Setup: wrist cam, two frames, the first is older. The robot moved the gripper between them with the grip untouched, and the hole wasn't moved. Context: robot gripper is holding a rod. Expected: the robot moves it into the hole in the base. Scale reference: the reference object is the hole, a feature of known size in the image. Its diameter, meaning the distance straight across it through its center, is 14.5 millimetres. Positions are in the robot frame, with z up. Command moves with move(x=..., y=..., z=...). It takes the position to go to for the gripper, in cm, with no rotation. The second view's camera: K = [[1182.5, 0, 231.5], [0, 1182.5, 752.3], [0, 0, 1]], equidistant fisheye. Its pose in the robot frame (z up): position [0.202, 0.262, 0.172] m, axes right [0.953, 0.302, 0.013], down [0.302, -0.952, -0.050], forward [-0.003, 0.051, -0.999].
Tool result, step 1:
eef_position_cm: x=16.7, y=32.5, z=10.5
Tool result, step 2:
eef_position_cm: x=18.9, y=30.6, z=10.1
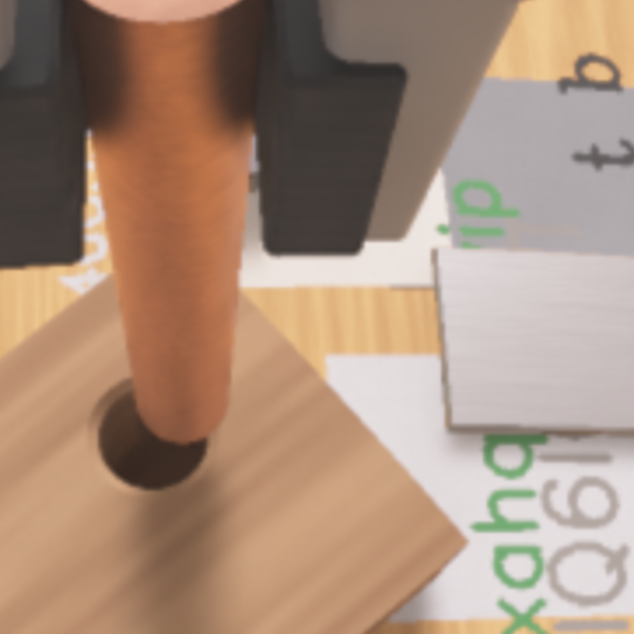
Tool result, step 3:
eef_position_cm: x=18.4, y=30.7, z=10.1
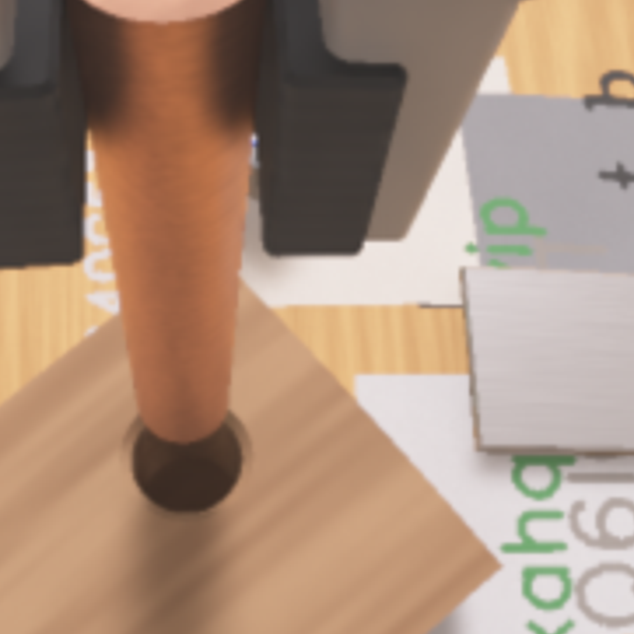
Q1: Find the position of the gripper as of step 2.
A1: x=18.9, y=30.6, z=10.1
